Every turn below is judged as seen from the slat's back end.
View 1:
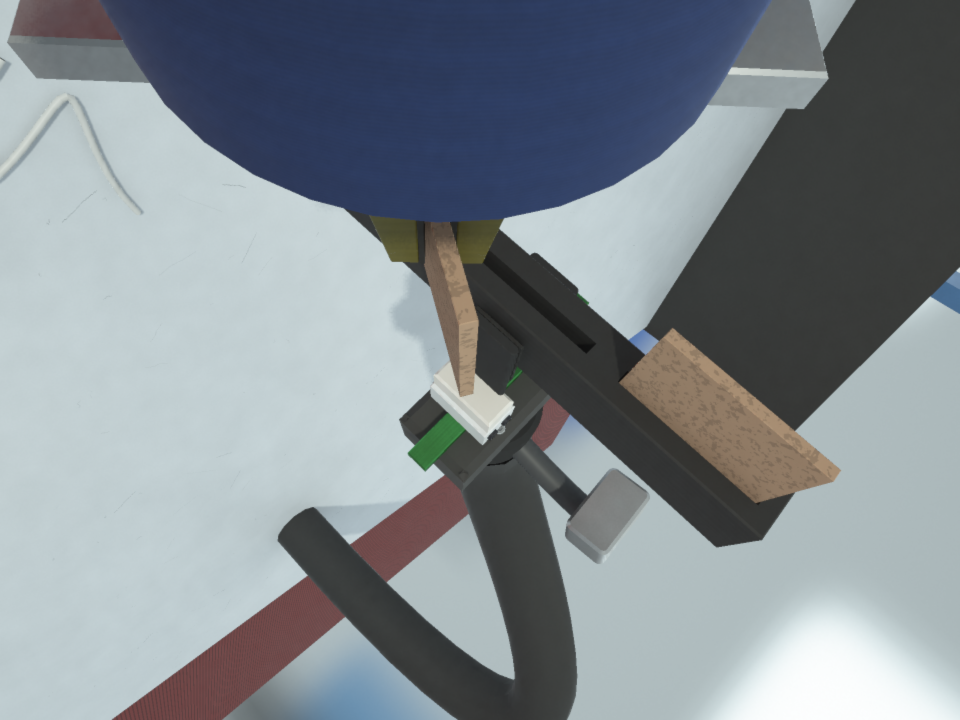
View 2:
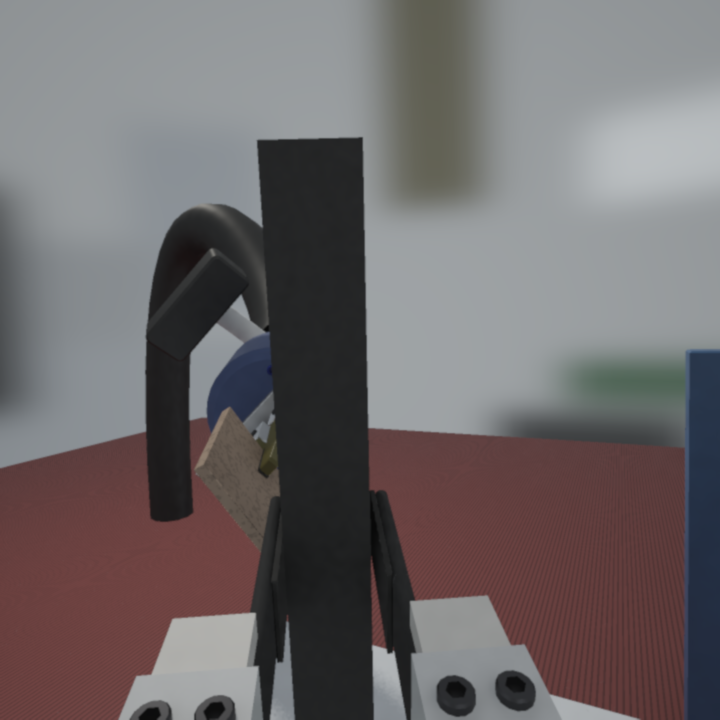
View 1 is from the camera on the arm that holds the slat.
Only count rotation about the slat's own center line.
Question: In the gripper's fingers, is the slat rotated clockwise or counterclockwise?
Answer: counterclockwise
